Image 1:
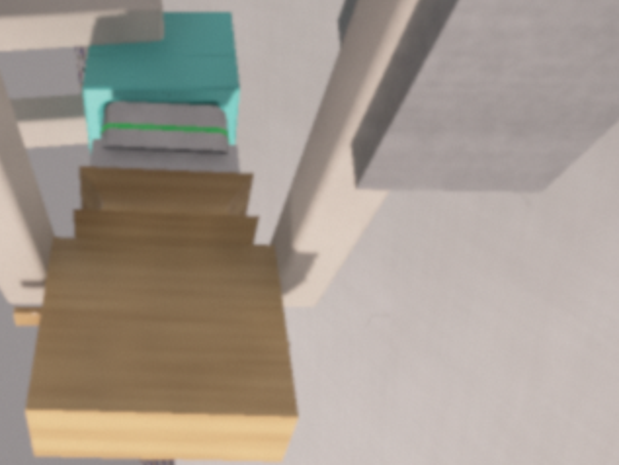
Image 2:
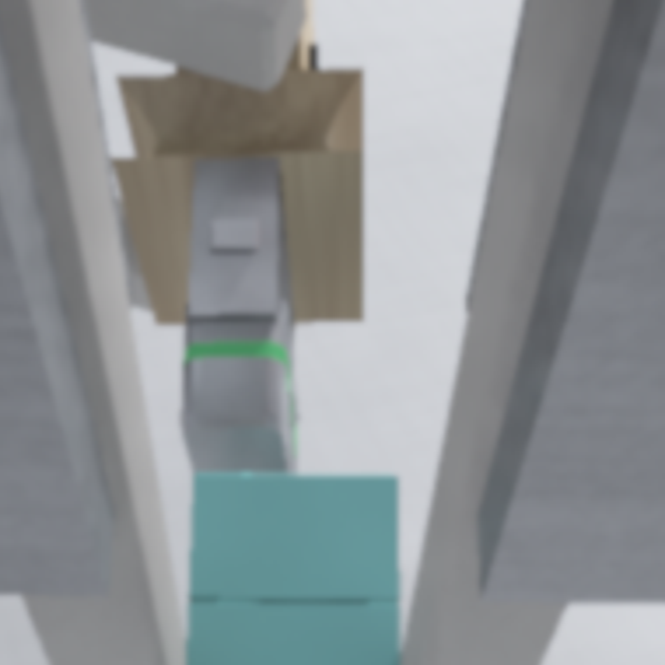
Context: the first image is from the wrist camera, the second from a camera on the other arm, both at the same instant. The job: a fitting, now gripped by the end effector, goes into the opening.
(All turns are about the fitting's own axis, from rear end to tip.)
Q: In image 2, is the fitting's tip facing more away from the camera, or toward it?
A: Toward
